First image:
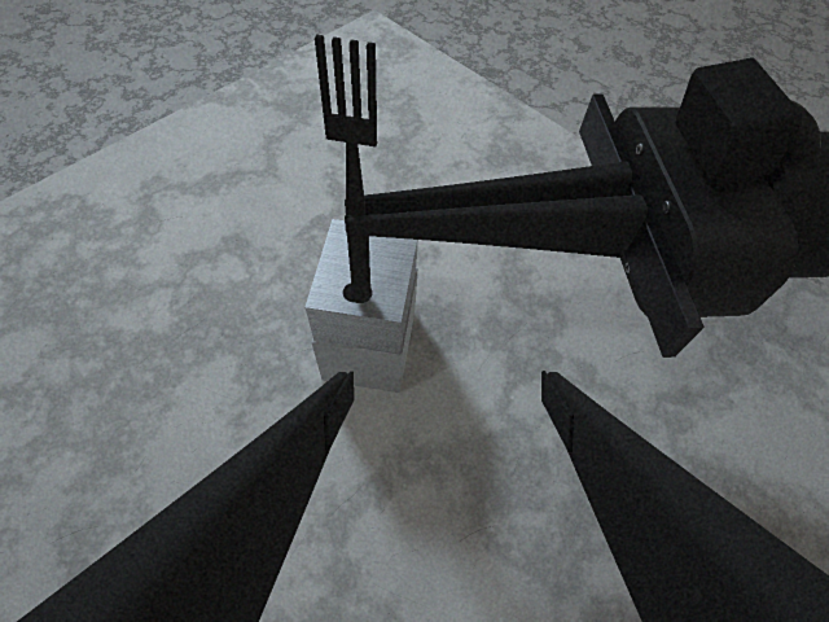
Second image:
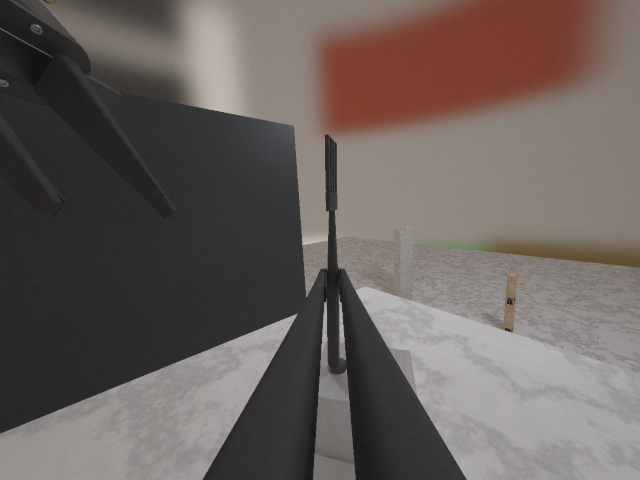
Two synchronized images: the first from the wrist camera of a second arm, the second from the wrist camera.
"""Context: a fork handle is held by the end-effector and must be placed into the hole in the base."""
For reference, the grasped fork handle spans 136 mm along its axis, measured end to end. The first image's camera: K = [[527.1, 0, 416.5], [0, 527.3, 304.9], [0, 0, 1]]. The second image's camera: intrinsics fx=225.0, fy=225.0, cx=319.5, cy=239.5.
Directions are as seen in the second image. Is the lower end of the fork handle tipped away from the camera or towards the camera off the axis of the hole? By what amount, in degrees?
1° away
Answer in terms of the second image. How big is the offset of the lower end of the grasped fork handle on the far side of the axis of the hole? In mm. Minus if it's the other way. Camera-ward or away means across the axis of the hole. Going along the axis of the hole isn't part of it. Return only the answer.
-2.2
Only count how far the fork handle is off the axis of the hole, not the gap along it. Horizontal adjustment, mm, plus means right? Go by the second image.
2.4 mm
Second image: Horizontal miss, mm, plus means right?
-2.4 mm
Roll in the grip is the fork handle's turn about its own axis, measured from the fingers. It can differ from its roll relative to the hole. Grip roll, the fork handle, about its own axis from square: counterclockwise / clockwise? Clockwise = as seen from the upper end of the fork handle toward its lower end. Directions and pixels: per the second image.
Clockwise
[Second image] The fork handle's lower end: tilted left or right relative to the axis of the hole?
Left
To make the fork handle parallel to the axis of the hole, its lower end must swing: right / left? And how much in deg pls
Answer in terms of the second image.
2° right
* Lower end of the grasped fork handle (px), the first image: (361, 294)
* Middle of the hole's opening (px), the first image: (357, 292)
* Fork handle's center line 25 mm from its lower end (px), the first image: (359, 265)
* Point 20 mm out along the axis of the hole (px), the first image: (355, 270)
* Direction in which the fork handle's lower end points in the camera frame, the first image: [-0.05, 0.55, 0.83]
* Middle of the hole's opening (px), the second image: (337, 365)
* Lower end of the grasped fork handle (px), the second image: (333, 366)
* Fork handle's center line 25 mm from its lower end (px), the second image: (333, 330)
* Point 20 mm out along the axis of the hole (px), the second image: (335, 337)
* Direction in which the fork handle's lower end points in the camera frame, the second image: [0.02, 0.99, 0.17]
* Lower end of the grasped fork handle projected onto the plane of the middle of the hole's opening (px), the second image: (333, 368)
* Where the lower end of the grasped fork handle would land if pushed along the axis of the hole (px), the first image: (361, 296)
